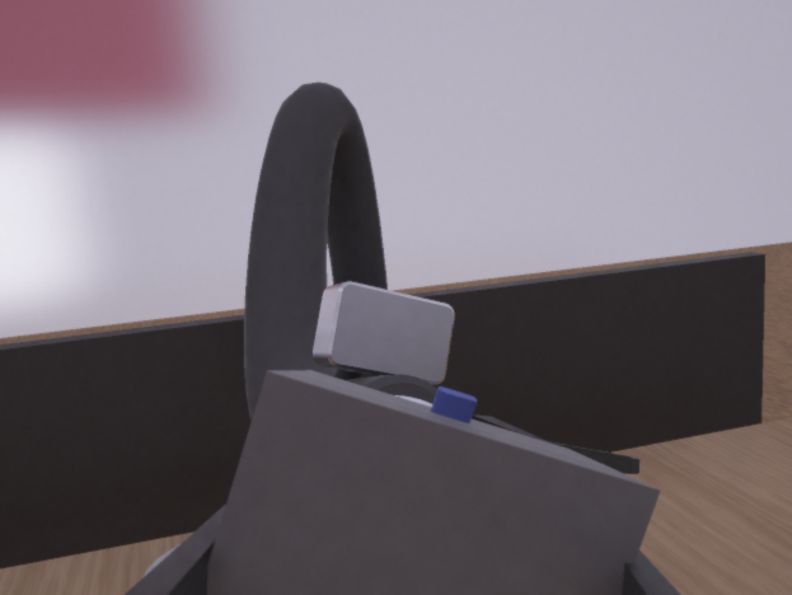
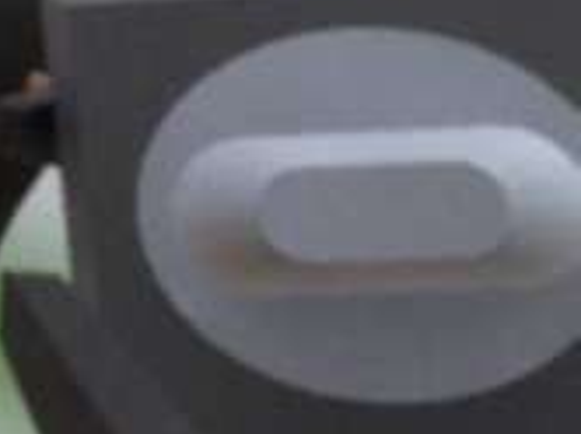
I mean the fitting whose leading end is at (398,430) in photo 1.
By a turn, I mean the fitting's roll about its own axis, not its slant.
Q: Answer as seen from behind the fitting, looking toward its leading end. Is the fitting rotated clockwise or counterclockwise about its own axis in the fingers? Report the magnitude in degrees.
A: 15.2° clockwise

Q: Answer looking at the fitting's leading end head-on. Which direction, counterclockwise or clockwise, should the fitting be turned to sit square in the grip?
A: clockwise

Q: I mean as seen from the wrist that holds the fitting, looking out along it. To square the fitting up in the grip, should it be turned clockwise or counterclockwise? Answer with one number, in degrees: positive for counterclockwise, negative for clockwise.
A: 15.2

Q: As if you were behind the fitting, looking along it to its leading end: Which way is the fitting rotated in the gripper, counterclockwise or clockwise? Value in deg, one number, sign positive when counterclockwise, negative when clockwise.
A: -15.2
